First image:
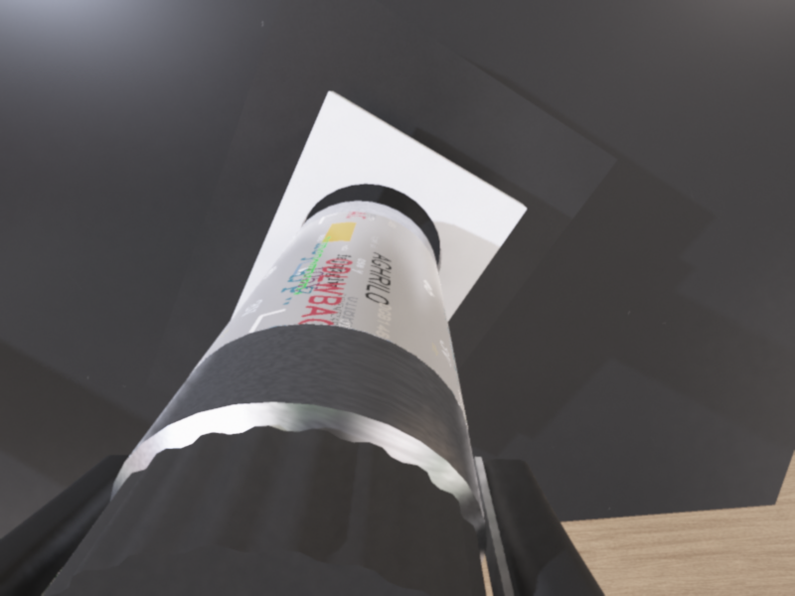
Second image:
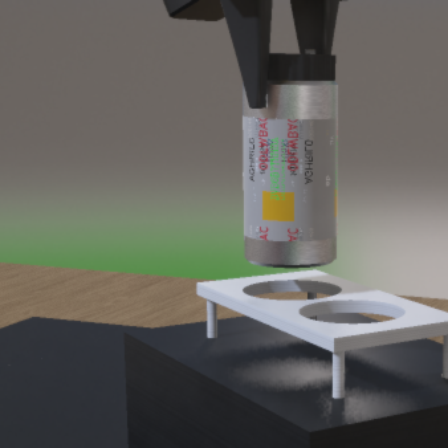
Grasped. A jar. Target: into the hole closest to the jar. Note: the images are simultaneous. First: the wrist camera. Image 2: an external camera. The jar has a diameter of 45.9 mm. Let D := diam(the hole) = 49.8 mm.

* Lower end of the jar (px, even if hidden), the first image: [362, 273]
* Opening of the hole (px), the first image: [369, 257]
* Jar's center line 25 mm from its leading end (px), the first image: [354, 311]
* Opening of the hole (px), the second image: [292, 289]
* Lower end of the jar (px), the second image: [290, 260]
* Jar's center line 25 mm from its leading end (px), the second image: [290, 210]
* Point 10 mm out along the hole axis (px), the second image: [292, 270]
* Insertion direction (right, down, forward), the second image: [-0.02, 0.97, 0.23]
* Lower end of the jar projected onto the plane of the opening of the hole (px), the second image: [291, 289]
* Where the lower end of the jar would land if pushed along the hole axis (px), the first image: [366, 256]
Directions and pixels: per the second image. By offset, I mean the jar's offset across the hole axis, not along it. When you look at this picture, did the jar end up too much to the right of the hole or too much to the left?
left
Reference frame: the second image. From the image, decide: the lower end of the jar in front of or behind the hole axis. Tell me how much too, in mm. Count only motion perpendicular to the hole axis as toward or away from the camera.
In front, 0.5 mm
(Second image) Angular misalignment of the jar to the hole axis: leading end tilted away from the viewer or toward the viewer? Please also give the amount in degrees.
0 deg
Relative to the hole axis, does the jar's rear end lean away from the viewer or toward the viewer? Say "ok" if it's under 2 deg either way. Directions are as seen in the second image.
ok
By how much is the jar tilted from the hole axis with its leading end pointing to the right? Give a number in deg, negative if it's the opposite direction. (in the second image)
0
